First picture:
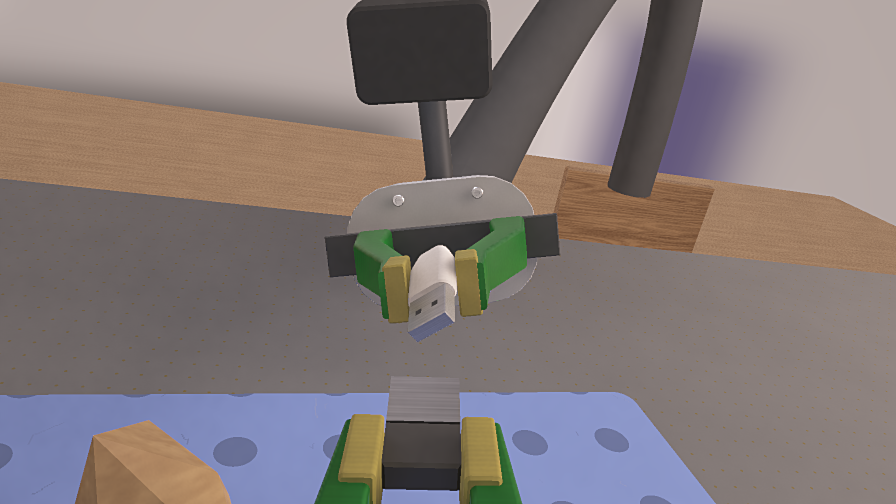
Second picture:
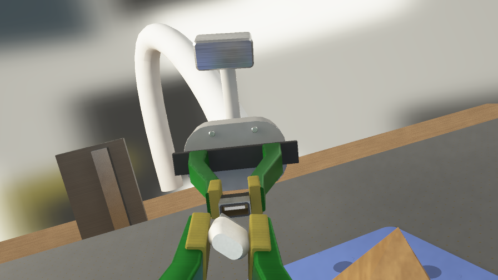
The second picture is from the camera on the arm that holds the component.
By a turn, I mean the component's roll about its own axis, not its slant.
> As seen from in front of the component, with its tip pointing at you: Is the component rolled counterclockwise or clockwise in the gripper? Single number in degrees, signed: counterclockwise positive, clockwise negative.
30
